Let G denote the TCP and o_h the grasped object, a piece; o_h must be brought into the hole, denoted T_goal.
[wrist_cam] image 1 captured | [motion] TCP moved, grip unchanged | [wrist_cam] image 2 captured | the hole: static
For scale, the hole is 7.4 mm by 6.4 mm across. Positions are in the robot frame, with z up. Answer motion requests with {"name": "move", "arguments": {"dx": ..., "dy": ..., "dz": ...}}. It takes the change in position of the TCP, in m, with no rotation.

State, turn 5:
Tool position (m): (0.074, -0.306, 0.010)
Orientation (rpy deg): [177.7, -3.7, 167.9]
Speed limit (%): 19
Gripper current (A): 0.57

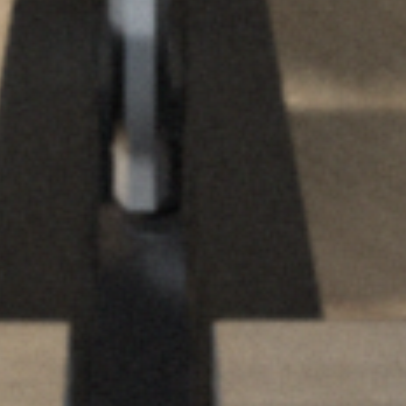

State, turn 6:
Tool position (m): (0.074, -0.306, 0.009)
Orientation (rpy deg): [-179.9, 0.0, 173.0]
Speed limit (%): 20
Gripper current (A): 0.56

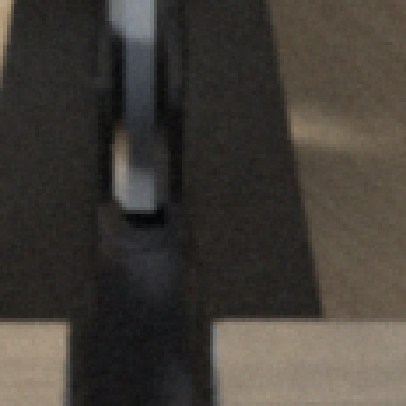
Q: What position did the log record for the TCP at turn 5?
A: (0.074, -0.306, 0.010)
